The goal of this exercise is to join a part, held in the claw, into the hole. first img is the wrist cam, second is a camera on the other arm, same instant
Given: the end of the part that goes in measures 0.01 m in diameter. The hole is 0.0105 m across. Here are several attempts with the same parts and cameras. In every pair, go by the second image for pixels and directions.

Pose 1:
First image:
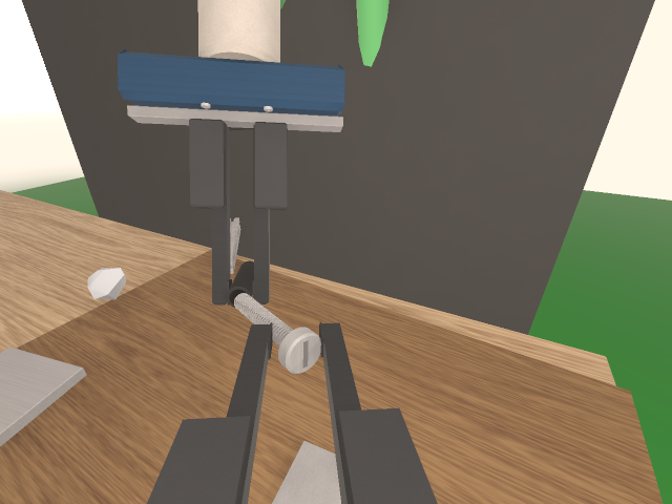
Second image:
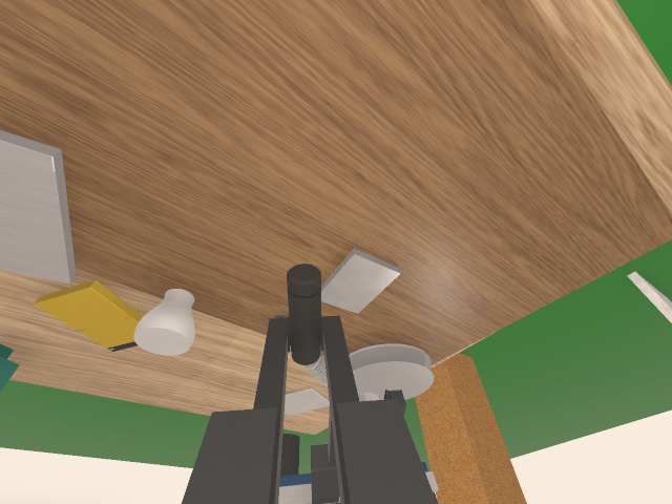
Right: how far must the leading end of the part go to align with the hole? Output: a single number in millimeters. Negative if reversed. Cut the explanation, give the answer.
-3
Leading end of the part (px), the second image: (311, 359)
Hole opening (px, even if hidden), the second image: (306, 353)

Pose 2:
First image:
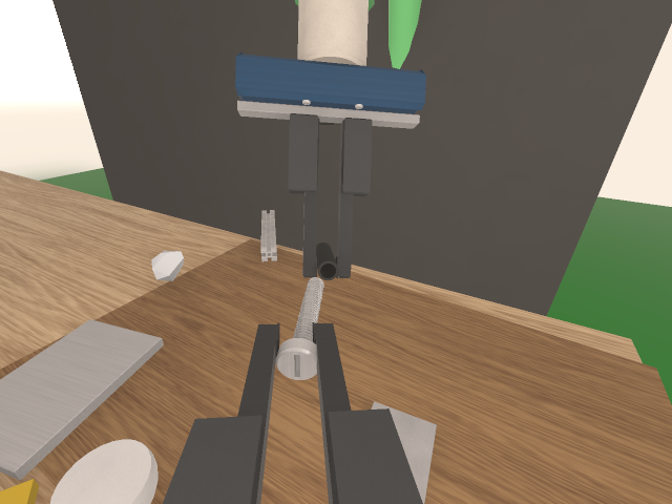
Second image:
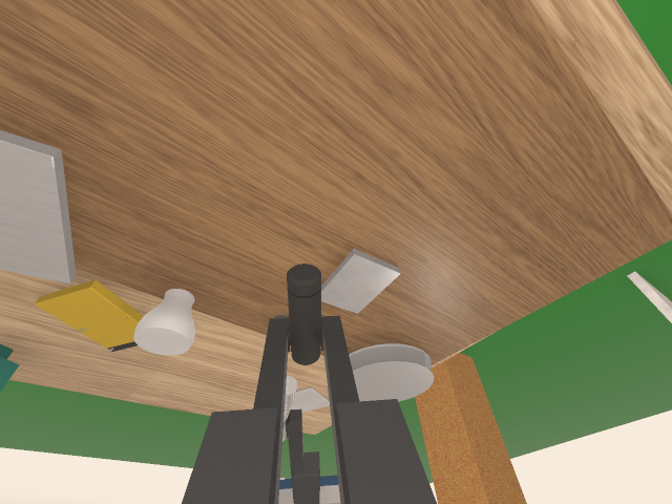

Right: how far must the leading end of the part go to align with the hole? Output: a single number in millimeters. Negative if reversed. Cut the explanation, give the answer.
9
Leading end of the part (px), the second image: (288, 384)
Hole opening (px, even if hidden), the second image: (306, 353)

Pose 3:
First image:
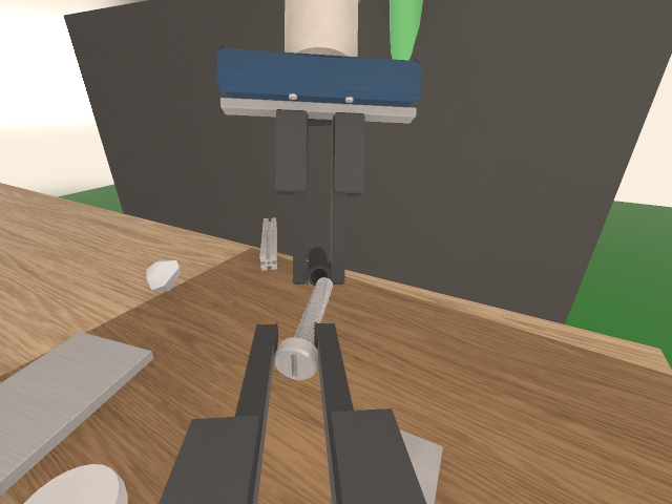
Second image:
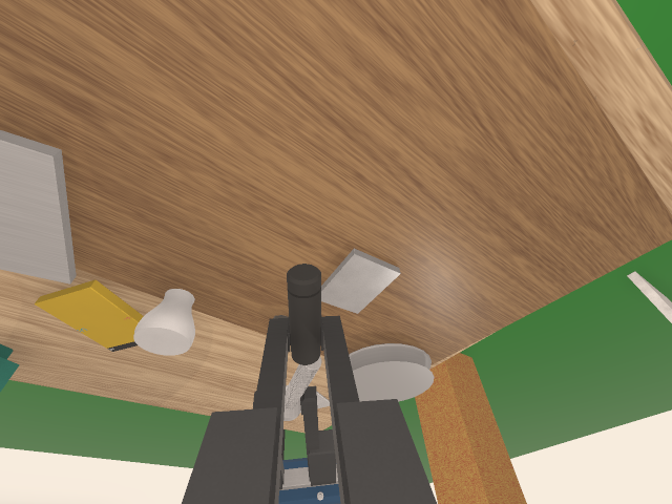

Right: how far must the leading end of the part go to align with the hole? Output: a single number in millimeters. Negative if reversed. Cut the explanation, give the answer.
-3
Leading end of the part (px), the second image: (312, 360)
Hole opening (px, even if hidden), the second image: (306, 353)

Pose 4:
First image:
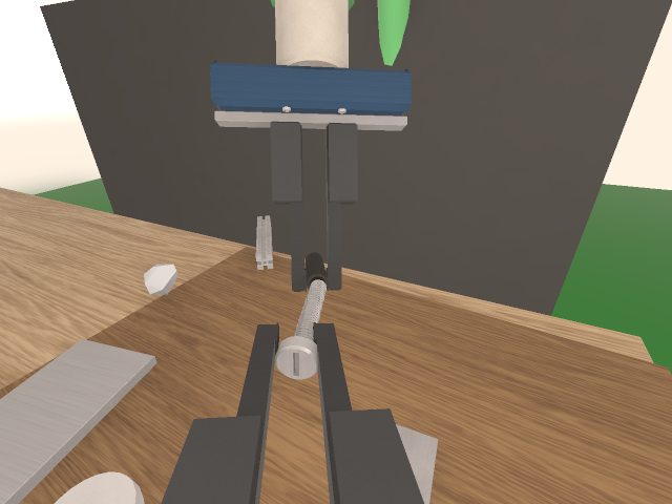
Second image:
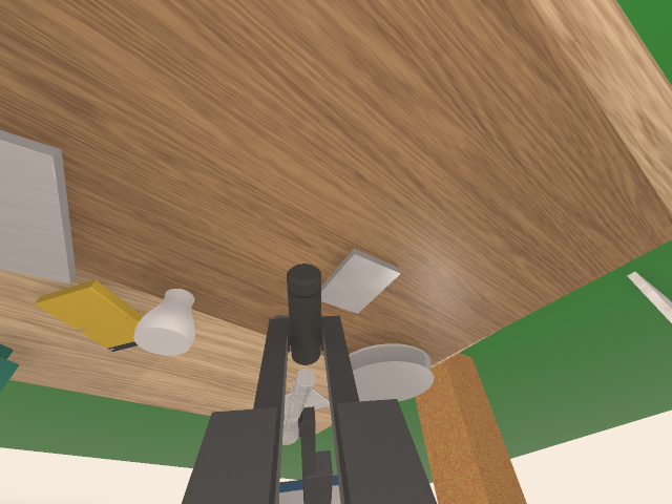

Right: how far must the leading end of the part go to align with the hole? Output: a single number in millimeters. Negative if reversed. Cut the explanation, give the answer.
0
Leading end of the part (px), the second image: (306, 376)
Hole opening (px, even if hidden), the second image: (306, 353)

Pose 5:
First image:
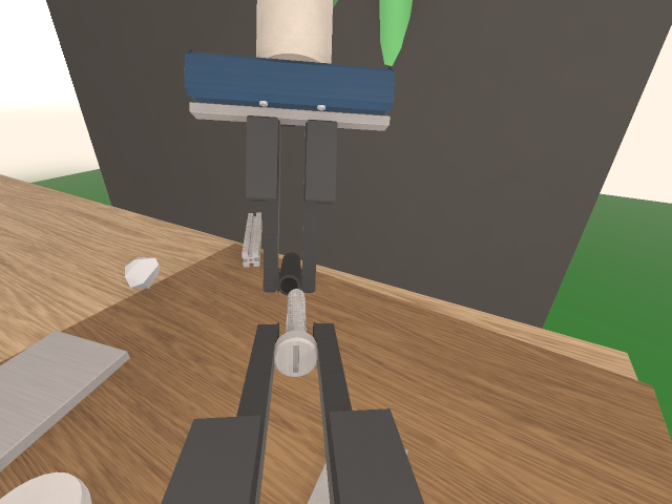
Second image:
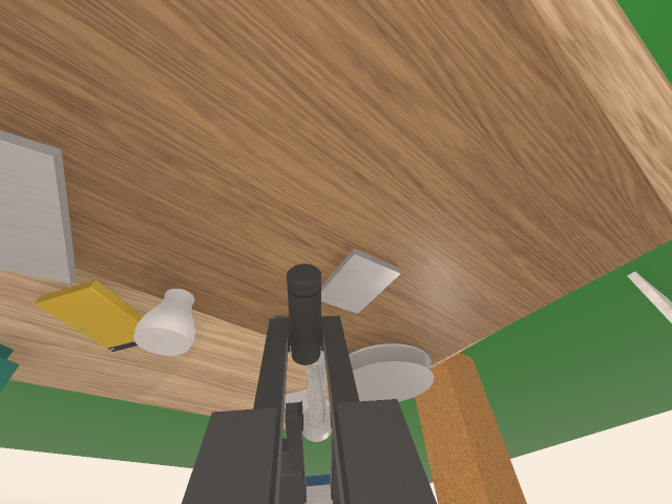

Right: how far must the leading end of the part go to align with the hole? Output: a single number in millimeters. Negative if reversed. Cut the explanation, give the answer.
-4
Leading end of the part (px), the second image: (315, 355)
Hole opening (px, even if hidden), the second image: (306, 353)

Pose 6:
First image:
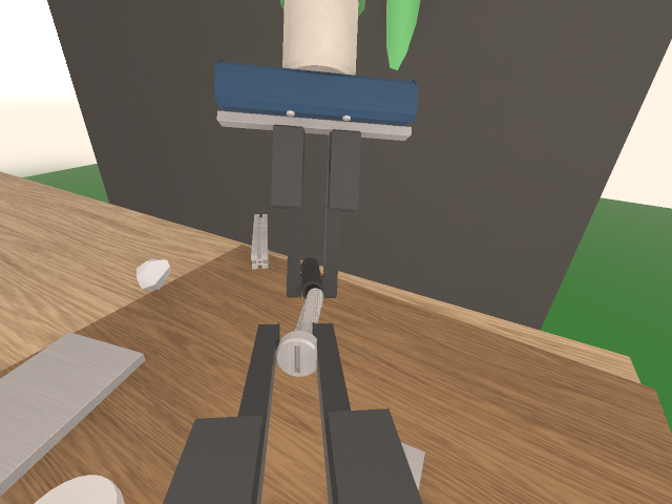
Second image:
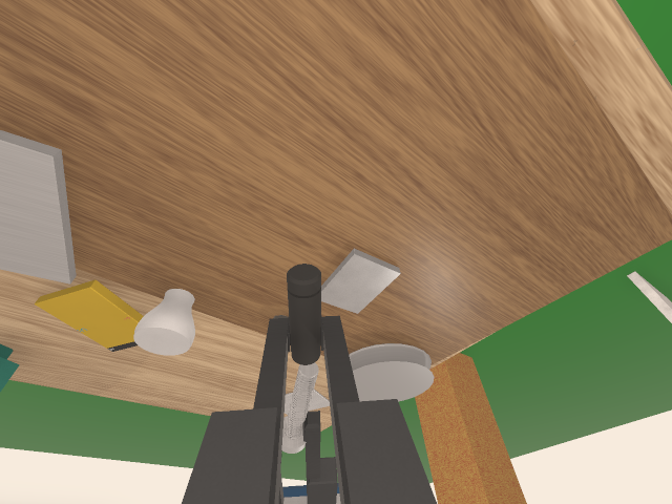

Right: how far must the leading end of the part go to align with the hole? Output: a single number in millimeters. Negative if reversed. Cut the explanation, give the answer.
-1
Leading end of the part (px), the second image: (309, 368)
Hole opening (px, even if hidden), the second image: (306, 353)
